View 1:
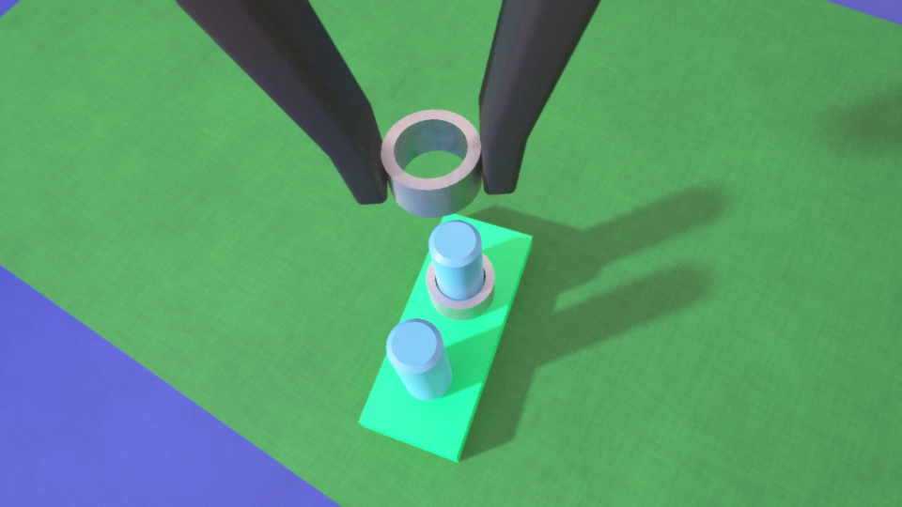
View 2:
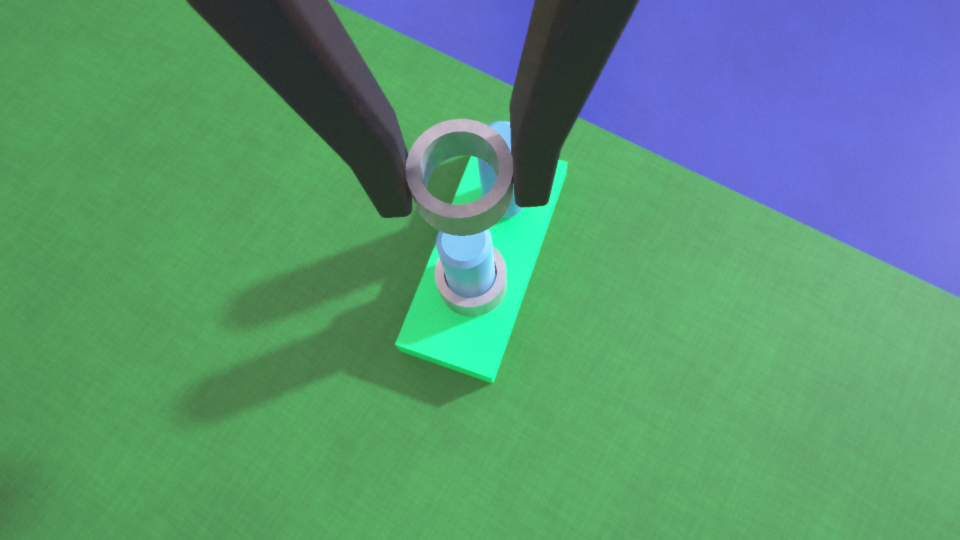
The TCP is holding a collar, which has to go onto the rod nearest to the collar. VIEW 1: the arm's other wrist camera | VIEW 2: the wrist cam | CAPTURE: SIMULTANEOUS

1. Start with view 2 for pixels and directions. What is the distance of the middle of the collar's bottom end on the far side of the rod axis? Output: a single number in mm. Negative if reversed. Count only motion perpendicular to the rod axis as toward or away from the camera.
-1

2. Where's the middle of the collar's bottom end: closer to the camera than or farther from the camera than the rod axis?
closer
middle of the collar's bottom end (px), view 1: [435, 178]
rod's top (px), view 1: [454, 240]
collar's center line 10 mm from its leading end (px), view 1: [432, 157]
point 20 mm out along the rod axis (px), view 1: [450, 212]
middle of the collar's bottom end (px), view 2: [463, 189]
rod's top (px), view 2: [463, 240]
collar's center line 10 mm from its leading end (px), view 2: [460, 174]
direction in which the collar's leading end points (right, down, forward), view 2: [0.05, 0.28, 0.96]
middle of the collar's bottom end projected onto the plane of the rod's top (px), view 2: [472, 242]
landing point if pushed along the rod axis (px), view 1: [446, 238]
